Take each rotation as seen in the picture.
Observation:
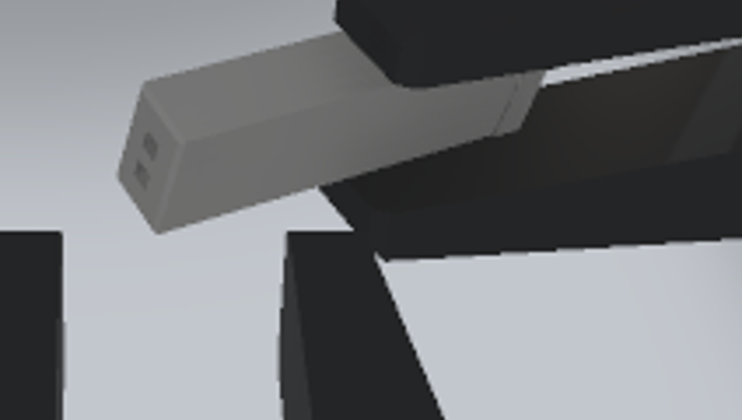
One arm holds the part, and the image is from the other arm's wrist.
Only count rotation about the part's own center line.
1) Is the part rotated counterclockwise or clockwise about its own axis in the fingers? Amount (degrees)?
Clockwise, 14°
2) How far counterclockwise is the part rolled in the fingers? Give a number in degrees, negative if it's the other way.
-14
